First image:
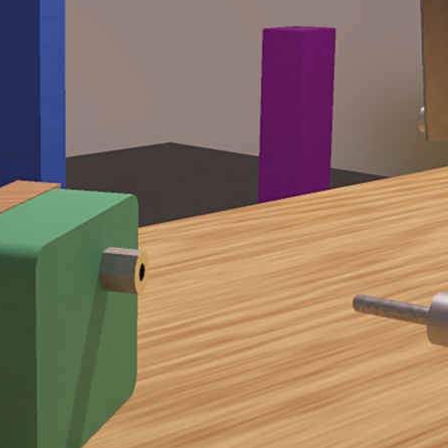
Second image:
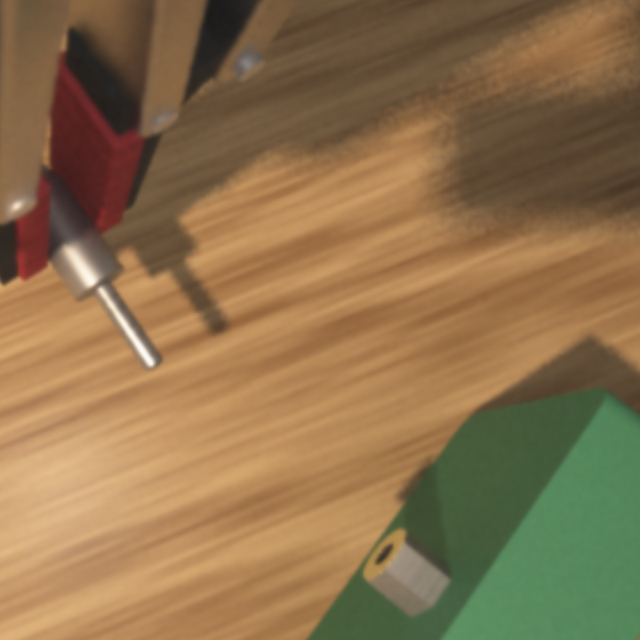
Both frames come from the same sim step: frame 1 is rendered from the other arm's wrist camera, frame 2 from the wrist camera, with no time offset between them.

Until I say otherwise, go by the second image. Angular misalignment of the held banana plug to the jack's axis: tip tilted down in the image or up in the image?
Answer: Down
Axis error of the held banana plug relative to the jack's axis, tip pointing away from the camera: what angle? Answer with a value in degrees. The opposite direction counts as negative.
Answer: -3
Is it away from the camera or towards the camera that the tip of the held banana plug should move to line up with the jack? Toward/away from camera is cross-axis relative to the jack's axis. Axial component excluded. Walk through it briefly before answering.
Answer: The second image: tip at x=155, y=367, jack at x=384, y=554
The first image: tip at x=355, y=302, jack at x=141, y=272
Let g be the gap along the axis, d the offset away from the second image's camera, and s the offset downward in the second image
s ≈ -0.2 mm
In the second image it looks 47.0 mm out along the axis: 0.96 g + 0.28 d = 47.0
In the first image it looks 1.6 mm across the axis (down is positive): 0.99 d - 0.1 s = 1.6
Solving: g = 48.5 mm, d = 1.6 mm
=> Towards
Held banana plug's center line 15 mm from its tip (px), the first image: x=423, y=315
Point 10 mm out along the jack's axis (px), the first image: x=183, y=276
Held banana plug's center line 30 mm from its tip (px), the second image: x=65, y=233
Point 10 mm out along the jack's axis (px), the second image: x=334, y=513
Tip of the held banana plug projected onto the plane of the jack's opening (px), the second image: x=383, y=551
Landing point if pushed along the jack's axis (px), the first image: x=141, y=279
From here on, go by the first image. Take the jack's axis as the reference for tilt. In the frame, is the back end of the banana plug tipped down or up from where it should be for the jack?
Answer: down
